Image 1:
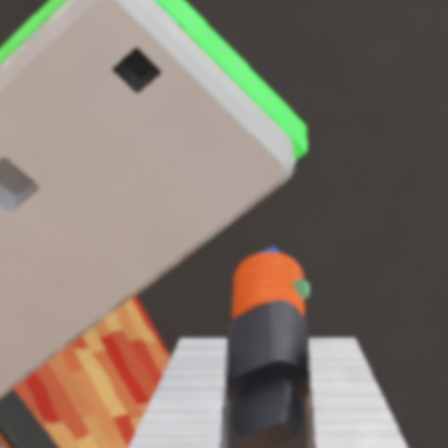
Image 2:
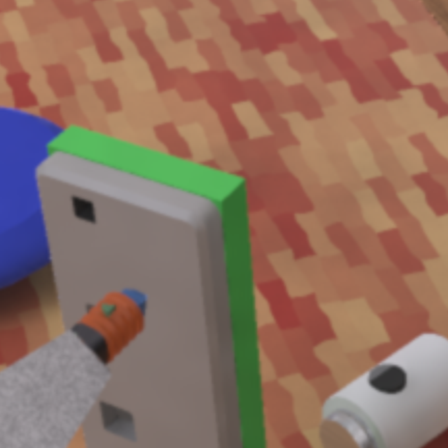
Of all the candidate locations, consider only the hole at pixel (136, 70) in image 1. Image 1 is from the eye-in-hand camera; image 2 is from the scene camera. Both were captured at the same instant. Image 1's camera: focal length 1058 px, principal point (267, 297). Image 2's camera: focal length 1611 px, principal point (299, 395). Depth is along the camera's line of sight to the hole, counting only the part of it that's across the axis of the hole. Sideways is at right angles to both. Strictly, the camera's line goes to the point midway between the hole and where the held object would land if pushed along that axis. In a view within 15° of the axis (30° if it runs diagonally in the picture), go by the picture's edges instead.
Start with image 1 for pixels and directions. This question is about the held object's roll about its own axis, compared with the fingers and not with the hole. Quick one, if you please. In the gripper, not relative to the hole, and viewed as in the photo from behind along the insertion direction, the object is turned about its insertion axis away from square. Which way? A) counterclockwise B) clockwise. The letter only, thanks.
A
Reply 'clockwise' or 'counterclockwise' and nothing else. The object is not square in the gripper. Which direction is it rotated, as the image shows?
counterclockwise
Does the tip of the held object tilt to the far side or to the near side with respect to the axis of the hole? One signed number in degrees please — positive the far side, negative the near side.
0
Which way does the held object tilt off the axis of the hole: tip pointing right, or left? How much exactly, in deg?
0 degrees
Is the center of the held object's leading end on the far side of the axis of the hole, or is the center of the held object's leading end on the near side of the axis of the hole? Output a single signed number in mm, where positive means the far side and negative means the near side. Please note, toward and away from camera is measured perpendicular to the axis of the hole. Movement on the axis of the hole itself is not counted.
19.6
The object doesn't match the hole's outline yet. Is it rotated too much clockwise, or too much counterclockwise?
It's rotated too much clockwise.
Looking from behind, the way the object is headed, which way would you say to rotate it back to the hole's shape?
Counterclockwise.
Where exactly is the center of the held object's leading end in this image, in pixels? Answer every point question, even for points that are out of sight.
(268, 258)
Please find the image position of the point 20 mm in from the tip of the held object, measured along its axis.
(268, 337)
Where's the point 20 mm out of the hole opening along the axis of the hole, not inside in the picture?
(123, 128)
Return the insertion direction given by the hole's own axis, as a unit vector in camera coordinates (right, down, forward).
[0.00, -0.61, 0.80]
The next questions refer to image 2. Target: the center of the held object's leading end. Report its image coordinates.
(139, 297)
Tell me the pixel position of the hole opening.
(83, 209)
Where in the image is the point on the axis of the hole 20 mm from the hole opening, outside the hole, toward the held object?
(30, 256)
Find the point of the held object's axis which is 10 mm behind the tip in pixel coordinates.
(112, 324)
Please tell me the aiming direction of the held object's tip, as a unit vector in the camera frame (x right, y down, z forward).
[0.51, -0.59, 0.62]
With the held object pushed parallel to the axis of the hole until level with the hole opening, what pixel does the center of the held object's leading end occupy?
(197, 242)
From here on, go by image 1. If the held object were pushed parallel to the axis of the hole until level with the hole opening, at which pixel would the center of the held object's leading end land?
(269, 187)
